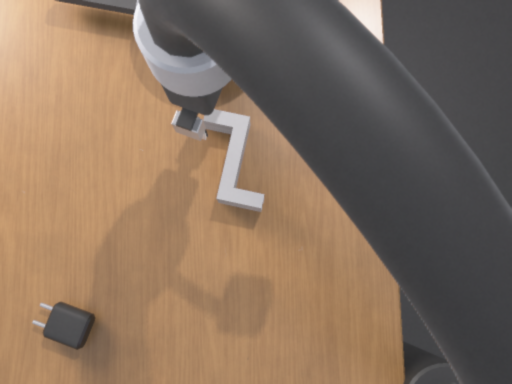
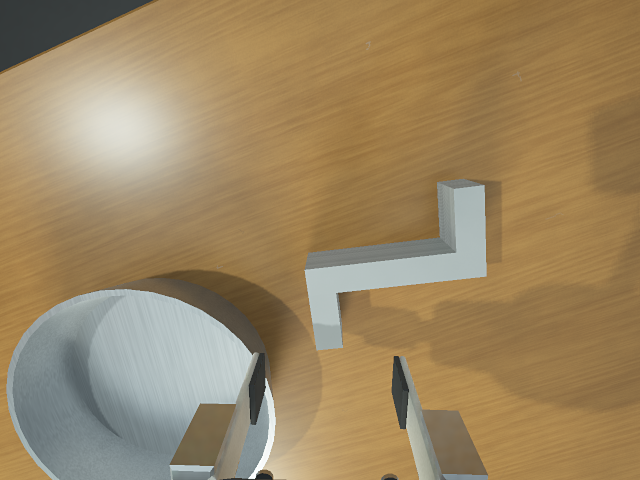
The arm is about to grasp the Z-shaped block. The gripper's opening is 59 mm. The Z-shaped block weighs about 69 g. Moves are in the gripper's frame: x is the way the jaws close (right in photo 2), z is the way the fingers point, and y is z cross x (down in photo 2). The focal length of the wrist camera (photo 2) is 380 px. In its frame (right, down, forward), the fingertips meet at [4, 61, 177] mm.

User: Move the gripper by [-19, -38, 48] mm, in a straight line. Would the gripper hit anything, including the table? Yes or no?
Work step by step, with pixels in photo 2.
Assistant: Path of the gripper's tip: [328, 372] to [296, 261]
Height above the table: 68 mm to 20 mm
After 49 mm, a finger hits the Z-shaped block at [361, 269].
Answer: Yes

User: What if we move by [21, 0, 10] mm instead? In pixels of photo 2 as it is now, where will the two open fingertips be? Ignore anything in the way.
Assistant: [310, 359] and [431, 362]

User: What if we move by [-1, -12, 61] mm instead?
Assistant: [279, 294] and [376, 296]

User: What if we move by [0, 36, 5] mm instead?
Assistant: [269, 426] and [386, 430]

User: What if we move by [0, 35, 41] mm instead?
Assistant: [278, 381] and [378, 383]
